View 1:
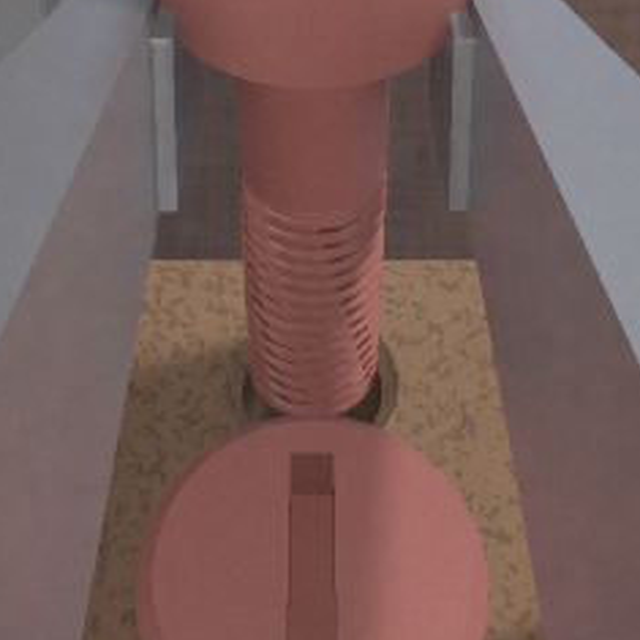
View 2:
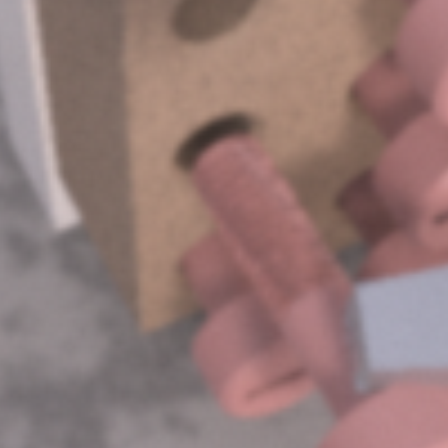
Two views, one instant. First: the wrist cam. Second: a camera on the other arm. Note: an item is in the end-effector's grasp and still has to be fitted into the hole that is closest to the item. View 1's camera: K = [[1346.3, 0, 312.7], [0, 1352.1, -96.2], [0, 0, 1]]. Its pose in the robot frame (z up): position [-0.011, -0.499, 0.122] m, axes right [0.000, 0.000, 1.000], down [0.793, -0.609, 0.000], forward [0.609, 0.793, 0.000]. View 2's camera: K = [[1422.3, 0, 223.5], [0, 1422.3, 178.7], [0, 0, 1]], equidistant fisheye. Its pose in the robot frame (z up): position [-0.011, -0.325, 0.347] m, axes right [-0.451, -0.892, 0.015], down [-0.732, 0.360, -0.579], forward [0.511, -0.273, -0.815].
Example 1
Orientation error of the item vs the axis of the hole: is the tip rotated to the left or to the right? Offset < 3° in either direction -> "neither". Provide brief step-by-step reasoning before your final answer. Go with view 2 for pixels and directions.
Tip at [225, 162]
50 mm back along its center line: [352, 363]
If it were straight, that would be at [351, 364]
The difference has a component of 1.3 px to the right
At about 5.57 px/mm, that's 1.3 / 5.57 = 0.2 mm
Its tail end leans asin(0.2 / 50) = 0° that way
So: neither
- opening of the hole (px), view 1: [312, 380]
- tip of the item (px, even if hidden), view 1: [313, 364]
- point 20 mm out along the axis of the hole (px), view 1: [312, 278]
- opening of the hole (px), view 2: [217, 149]
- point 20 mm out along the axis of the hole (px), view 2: [265, 225]
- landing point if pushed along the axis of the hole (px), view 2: [217, 149]
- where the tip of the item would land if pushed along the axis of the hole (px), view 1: [313, 379]
